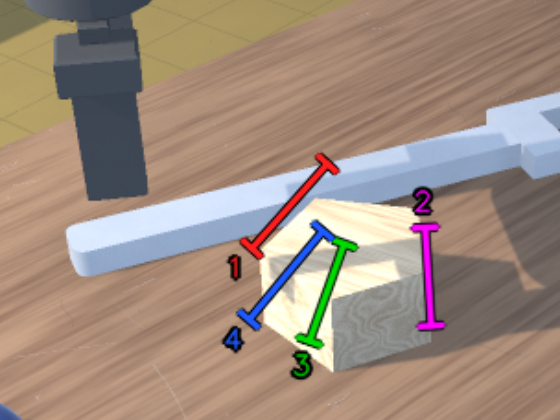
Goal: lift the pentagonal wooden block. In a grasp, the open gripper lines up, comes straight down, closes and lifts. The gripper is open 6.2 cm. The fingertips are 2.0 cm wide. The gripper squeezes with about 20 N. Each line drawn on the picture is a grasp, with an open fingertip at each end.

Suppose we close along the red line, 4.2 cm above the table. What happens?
The fingers miss it, and close on air.
